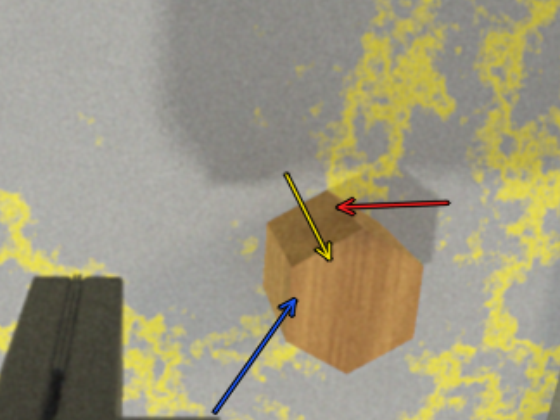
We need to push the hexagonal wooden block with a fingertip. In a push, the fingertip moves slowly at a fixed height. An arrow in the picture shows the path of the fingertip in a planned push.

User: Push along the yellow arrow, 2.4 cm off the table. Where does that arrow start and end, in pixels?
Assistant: From (286, 174) to (329, 258)

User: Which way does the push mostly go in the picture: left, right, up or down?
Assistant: down

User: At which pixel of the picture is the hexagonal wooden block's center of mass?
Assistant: (337, 277)

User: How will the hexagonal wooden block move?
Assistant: It slides along with almost no turn.
